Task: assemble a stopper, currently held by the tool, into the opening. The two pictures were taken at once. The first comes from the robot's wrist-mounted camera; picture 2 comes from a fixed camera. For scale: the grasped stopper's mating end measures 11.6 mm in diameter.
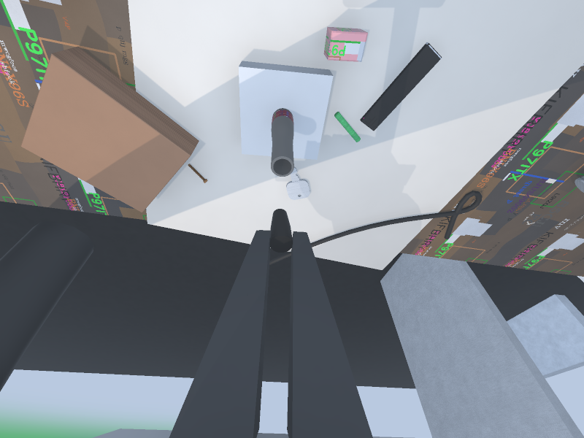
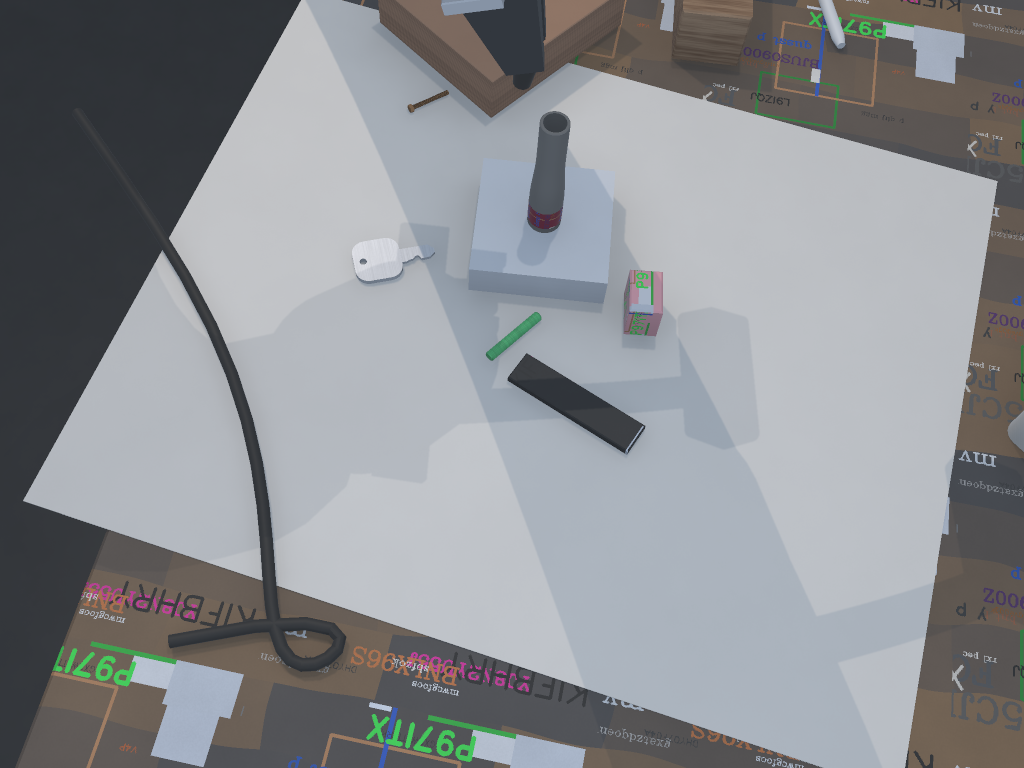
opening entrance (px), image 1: (282, 167)
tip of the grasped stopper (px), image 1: (279, 214)
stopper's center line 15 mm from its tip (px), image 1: (280, 230)
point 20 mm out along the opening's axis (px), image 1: (282, 185)
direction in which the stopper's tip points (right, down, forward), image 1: [-0.05, -0.61, 0.79]
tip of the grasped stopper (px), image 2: (521, 82)
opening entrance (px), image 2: (555, 122)
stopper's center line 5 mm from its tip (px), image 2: (523, 75)
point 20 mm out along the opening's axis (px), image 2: (558, 95)
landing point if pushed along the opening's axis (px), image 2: (519, 118)
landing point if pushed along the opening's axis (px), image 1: (280, 189)
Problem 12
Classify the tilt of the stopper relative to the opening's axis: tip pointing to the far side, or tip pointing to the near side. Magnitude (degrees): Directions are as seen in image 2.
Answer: 2° to the far side
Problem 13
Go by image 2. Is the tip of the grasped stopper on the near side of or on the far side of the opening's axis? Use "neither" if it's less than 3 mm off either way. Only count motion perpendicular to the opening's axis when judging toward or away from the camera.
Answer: neither
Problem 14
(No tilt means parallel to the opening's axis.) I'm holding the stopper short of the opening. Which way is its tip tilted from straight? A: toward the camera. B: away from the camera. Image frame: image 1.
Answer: B
